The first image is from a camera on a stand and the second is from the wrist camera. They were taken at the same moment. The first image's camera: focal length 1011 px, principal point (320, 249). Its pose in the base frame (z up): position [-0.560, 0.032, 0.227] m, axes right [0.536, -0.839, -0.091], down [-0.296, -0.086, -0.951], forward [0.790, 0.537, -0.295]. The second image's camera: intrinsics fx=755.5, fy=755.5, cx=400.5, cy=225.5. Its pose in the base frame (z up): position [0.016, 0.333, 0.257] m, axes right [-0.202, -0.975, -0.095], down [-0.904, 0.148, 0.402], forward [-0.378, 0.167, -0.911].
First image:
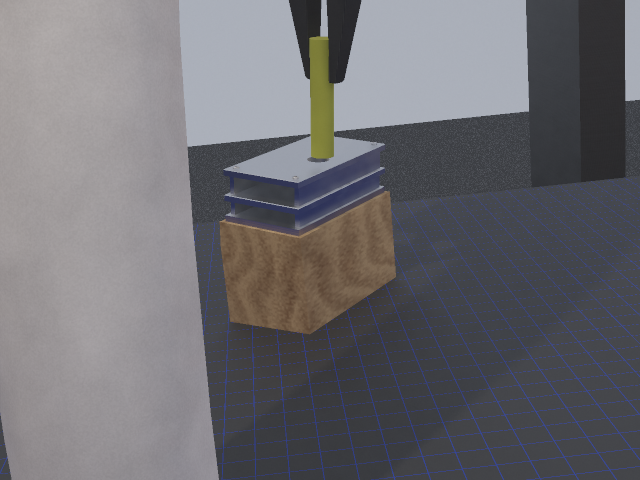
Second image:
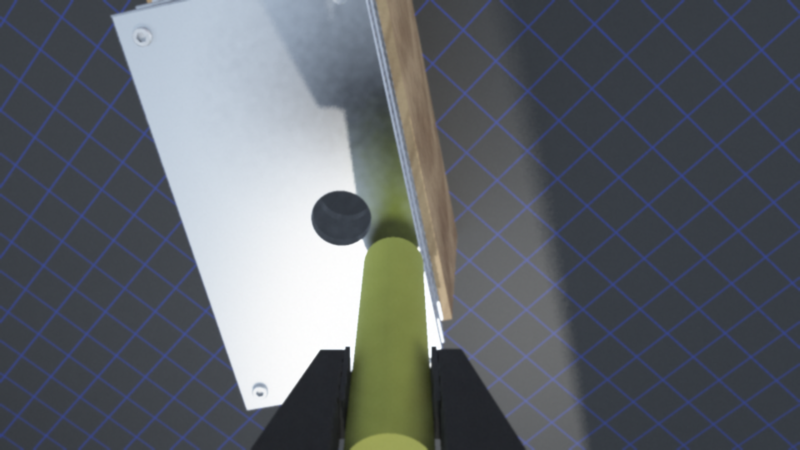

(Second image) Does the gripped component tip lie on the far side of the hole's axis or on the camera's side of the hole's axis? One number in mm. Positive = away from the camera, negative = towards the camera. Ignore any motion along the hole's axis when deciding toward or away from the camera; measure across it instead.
7.6

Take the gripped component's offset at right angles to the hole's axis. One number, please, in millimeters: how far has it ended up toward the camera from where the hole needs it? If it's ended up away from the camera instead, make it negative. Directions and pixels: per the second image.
-7.6 mm
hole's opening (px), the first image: (318, 159)
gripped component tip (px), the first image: (322, 155)
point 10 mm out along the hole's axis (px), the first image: (318, 143)
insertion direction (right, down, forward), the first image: [0.01, 0.94, 0.35]
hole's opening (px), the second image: (341, 218)
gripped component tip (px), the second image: (393, 264)
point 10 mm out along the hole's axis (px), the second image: (337, 235)
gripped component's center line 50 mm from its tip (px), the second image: (390, 391)
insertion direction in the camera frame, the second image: [0.00, -0.39, 0.92]
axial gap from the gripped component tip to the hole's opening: 6.3 mm
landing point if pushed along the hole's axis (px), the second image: (393, 253)
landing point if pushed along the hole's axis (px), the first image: (322, 165)

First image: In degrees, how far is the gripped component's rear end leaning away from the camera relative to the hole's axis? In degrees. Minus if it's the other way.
0

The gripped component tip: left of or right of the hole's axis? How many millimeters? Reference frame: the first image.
right, 2.6 mm
